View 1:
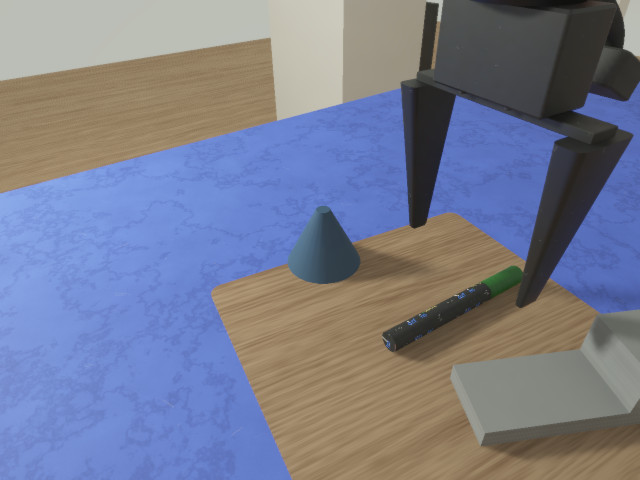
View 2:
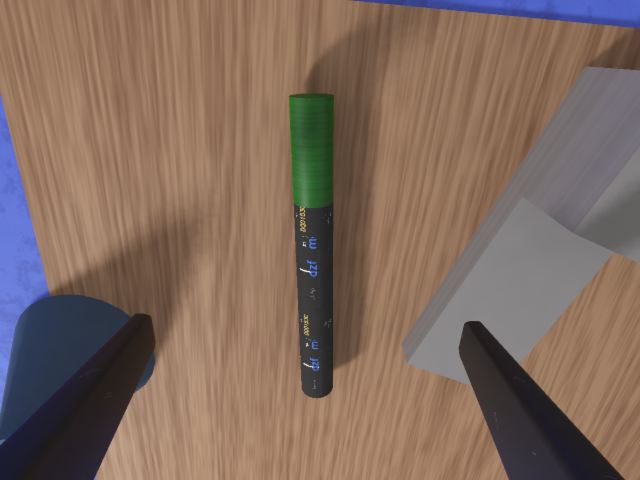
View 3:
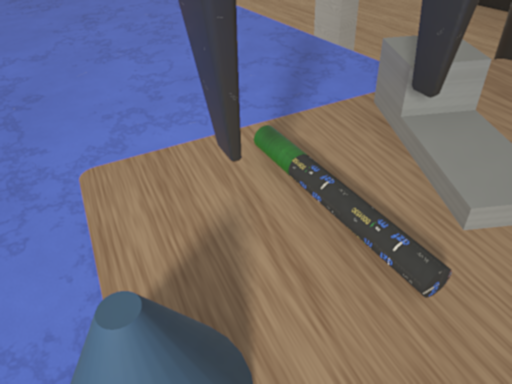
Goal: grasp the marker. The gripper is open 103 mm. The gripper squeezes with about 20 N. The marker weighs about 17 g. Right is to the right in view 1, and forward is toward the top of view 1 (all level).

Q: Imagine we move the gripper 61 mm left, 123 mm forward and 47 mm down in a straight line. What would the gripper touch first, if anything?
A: Nothing
